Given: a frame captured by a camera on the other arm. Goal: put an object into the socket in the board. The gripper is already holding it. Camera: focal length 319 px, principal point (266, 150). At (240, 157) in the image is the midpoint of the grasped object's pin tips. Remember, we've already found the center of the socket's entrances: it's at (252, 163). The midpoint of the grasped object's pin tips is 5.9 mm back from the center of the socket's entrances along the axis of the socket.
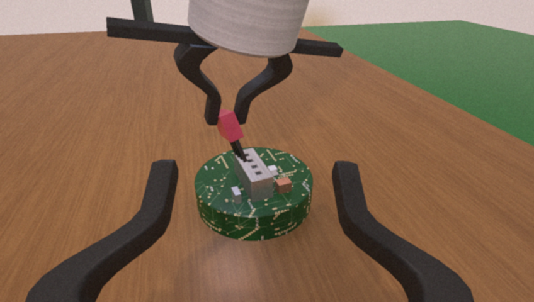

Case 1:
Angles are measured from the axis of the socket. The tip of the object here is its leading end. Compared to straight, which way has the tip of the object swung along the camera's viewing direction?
Toward the camera

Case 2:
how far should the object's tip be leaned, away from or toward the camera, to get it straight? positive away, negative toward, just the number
+15°

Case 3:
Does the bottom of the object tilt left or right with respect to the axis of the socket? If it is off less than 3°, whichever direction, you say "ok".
Right

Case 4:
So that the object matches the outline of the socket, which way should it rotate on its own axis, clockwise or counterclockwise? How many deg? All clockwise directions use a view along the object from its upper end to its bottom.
0°

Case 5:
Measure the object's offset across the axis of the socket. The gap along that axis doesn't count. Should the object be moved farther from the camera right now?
Yes

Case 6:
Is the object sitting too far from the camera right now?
No
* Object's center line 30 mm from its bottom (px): (223, 116)
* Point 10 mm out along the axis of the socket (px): (252, 150)
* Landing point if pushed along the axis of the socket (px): (241, 165)
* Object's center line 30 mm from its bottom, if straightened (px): (239, 116)
